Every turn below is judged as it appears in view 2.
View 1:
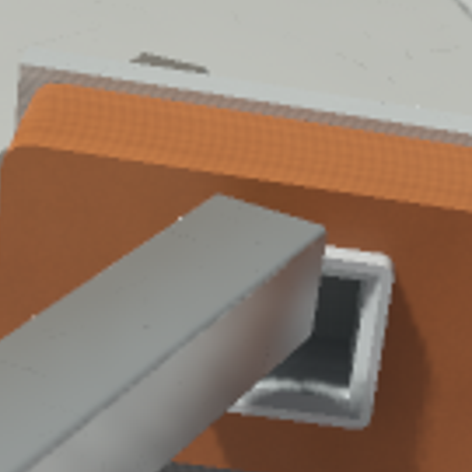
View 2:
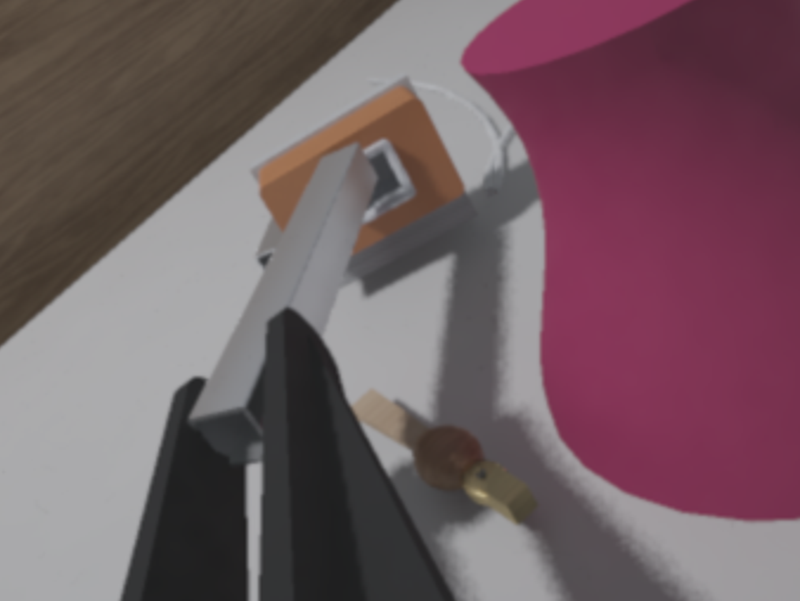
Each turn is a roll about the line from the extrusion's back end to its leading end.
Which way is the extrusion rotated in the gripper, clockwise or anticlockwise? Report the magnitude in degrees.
Clockwise, 11°
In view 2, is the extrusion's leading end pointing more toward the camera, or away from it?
Away
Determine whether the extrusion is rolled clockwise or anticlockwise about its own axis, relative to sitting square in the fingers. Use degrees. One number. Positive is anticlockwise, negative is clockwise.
-11
